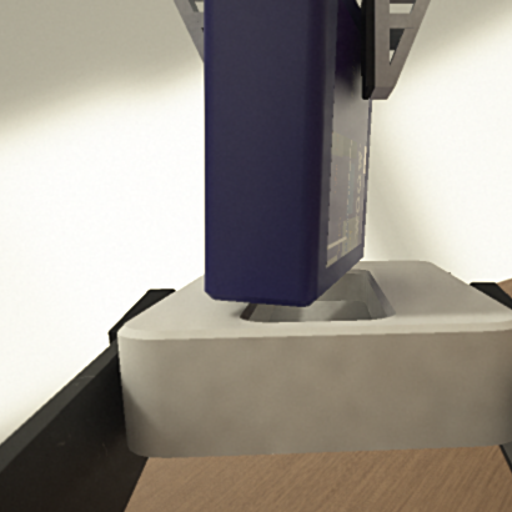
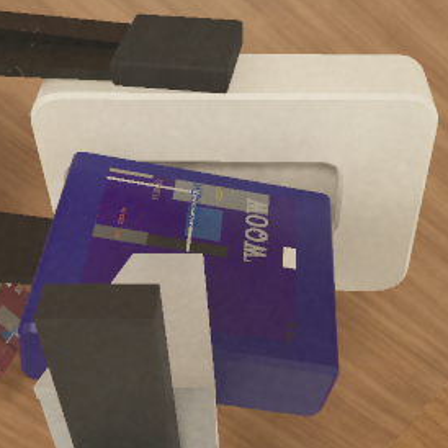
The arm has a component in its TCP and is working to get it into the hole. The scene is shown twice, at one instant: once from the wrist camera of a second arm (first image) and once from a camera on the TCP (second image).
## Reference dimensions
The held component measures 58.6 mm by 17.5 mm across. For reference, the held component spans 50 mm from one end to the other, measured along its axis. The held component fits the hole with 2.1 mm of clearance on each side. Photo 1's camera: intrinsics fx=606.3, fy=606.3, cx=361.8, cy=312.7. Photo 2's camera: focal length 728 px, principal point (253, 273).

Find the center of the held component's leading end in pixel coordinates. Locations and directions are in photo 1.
(301, 275)
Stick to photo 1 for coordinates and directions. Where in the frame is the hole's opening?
(319, 288)
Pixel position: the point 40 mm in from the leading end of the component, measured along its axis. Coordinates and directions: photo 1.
(308, 55)
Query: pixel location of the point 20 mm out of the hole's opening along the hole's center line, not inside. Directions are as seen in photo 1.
(316, 184)
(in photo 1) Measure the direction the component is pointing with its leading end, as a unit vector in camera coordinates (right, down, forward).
[-0.05, 0.98, 0.21]
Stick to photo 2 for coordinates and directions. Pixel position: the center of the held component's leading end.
(200, 197)
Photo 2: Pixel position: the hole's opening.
(205, 202)
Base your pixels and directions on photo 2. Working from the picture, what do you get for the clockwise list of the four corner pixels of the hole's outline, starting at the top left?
(64, 164), (340, 165), (333, 236), (80, 236)
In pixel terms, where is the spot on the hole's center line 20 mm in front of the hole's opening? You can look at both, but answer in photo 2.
(200, 260)
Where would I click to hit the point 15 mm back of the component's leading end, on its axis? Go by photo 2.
(194, 244)
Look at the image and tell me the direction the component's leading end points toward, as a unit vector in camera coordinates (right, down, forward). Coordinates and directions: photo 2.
[0.04, -0.74, 0.67]
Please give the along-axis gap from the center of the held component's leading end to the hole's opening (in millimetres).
2.6 mm
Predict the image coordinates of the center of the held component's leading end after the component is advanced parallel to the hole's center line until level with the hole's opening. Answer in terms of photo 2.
(201, 190)
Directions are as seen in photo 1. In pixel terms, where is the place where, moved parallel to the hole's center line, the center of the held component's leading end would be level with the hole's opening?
(301, 289)
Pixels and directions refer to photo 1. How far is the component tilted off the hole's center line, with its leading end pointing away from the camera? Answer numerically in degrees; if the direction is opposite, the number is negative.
2
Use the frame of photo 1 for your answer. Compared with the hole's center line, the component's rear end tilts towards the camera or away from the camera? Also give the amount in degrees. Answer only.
towards, 2°
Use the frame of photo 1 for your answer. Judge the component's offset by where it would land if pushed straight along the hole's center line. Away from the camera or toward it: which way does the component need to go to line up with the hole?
away
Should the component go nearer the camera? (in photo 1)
No
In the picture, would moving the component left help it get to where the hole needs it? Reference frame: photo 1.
No
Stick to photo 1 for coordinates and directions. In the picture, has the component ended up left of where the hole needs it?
Yes
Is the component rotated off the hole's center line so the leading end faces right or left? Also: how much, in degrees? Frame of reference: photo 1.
left, 4°
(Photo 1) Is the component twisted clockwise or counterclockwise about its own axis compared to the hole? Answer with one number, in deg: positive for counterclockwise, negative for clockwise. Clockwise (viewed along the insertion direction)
-11
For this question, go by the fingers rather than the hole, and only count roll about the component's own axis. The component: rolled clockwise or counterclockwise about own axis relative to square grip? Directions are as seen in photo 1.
clockwise
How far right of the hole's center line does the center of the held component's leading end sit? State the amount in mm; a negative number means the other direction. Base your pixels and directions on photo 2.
-1.1
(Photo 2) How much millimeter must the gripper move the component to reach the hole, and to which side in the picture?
1.1 mm to the right
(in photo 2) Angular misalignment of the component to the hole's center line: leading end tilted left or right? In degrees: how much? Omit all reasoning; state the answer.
right, 1°
